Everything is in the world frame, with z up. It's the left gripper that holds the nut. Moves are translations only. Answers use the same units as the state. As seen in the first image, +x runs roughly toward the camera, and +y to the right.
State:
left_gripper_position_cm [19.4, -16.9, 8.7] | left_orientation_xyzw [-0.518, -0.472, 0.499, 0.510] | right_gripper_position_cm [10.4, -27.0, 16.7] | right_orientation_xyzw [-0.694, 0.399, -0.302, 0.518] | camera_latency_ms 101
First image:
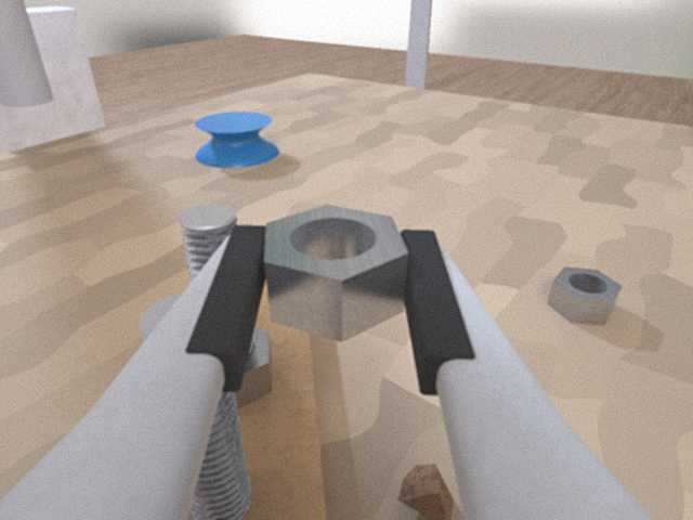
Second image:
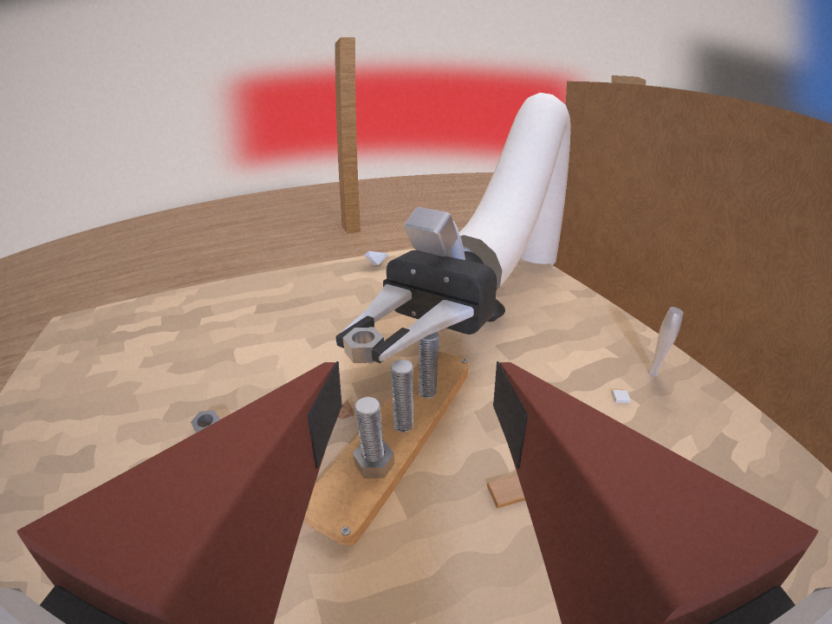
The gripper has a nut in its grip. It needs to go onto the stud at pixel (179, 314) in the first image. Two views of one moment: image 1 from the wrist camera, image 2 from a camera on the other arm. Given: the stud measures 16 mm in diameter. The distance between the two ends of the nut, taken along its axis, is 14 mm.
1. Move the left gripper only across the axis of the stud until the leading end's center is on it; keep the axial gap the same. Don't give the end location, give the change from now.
[0.2, -3.1, 0.0]
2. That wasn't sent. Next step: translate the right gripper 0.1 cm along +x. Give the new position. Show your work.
Now at [10.4, -27.0, 16.7]
Move by [0.1, 0.0, 0.0]
x: 10.4 + 0.1 = 10.5
y: -27.0 + 0.0 = -27.0
z: 16.7 + 0.0 = 16.7
Answer: [10.5, -27.0, 16.7]
